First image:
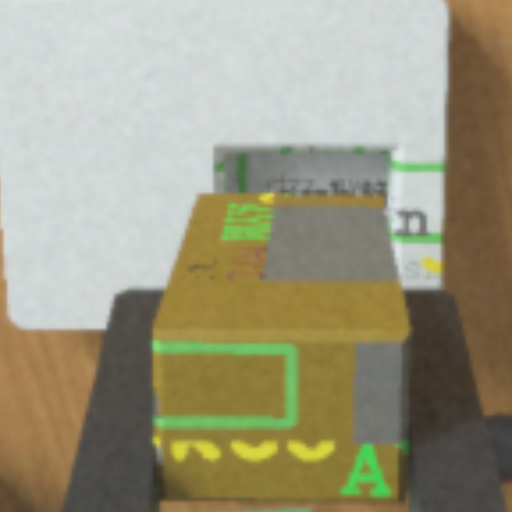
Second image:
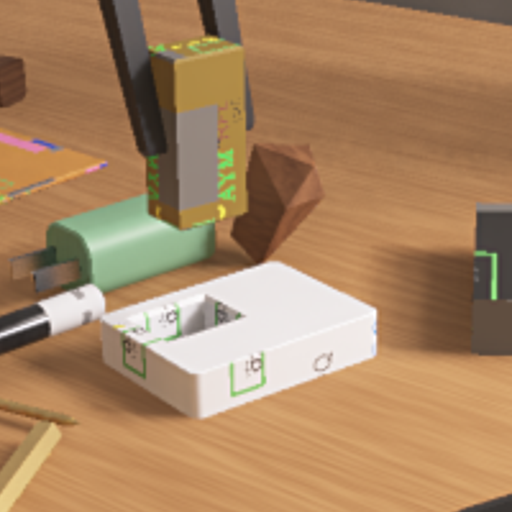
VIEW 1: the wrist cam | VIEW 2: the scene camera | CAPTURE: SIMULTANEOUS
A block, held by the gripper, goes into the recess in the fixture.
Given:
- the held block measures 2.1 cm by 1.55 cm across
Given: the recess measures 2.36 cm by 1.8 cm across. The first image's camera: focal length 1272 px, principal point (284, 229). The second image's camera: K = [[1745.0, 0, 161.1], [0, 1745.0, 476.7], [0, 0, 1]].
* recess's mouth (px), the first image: (308, 217)
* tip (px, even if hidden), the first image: (290, 257)
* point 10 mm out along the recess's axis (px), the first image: (309, 237)
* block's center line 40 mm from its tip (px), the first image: (282, 398)
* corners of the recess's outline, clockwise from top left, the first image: (222, 154), (393, 153), (391, 278), (224, 279)
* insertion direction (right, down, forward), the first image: [0.01, -0.28, 0.96]
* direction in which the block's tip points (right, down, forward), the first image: [0.02, -0.28, 0.96]
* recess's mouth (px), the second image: (186, 317)
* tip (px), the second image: (197, 215)
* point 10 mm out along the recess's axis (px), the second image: (185, 283)
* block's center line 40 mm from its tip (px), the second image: (192, 65)
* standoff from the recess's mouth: 29.8 mm
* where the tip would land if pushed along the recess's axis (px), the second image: (201, 318)
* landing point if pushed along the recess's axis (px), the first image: (290, 193)
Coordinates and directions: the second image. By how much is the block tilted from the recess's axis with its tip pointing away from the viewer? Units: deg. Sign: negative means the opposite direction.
-1
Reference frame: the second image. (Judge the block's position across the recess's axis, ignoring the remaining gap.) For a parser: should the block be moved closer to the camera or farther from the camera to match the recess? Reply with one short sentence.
It should be moved farther from the camera.
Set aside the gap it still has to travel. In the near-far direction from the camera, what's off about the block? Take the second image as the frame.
It's too near the camera.
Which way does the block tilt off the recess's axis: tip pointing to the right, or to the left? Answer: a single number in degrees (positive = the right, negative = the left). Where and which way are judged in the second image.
-1
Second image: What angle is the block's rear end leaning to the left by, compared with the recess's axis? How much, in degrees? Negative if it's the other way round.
-1
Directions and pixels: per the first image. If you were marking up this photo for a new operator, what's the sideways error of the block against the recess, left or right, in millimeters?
Left, 2.5 mm
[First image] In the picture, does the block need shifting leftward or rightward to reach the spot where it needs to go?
It needs shifting rightward.
